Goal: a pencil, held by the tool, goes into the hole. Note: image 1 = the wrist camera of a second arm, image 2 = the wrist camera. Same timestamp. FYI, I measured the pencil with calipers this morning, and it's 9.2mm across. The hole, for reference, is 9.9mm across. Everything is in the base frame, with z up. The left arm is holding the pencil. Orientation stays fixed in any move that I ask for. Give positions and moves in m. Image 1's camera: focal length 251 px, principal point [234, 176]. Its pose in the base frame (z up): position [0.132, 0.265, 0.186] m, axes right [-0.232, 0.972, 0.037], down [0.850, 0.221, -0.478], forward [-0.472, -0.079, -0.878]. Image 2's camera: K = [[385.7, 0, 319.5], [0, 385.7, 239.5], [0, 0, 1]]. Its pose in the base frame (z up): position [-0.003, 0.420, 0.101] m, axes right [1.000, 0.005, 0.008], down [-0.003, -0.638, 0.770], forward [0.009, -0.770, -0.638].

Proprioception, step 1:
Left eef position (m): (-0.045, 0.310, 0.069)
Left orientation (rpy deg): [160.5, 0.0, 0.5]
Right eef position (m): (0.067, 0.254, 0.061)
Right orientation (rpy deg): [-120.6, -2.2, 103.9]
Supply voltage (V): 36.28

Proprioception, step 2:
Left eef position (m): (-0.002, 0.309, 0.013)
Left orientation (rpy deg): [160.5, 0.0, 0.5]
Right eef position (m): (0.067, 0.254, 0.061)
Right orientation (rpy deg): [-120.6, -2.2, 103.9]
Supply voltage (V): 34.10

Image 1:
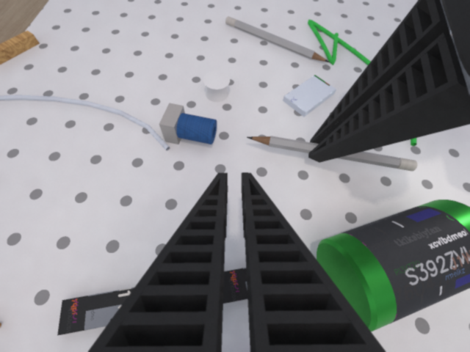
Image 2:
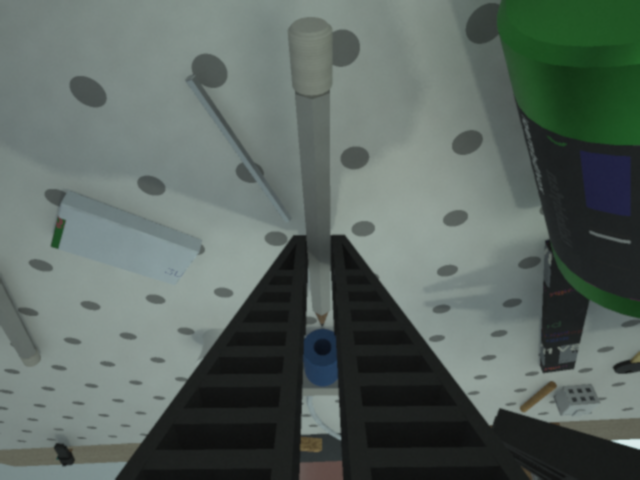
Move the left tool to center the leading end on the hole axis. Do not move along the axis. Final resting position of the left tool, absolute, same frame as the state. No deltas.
(-0.002, 0.309, 0.011)
